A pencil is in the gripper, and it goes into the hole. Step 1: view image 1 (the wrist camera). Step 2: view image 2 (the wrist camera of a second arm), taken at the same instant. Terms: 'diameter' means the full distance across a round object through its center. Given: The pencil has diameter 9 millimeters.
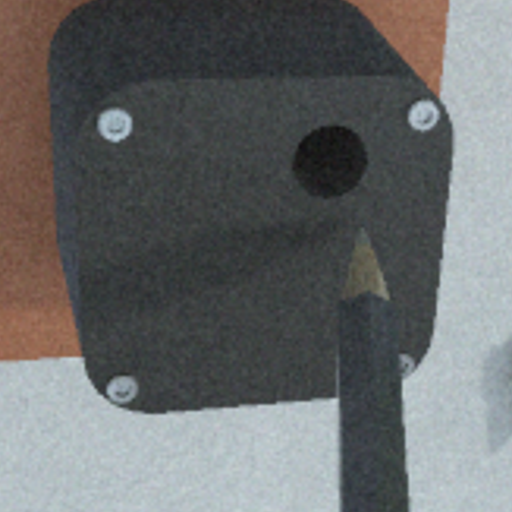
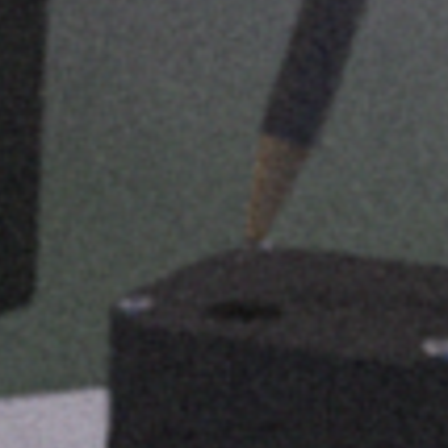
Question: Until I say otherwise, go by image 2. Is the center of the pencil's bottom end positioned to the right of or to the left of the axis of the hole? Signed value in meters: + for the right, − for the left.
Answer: 0.000

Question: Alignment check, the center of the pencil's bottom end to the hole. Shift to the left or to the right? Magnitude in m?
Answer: 0.000 m

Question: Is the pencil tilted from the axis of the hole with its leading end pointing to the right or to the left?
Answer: left

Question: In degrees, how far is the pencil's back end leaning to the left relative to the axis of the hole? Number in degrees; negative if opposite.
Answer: -17

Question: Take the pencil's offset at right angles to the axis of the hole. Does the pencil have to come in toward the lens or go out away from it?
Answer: in

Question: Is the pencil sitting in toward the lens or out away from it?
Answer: out

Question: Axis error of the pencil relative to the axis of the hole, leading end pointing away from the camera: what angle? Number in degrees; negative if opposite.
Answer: -5

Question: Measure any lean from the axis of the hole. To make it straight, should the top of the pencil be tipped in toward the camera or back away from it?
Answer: It should be tipped 5 degrees in toward the camera.
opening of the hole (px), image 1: [330, 162]
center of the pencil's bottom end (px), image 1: [362, 230]
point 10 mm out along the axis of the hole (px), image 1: [348, 190]
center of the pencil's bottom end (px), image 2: [243, 270]
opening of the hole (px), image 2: [244, 311]
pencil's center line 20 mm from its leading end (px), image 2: [288, 138]
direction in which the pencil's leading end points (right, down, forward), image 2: [-0.32, 0.95, 0.00]
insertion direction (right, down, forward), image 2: [-0.05, 0.99, 0.11]
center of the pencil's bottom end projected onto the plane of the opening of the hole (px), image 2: [242, 292]
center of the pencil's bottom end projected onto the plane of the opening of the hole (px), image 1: [356, 221]
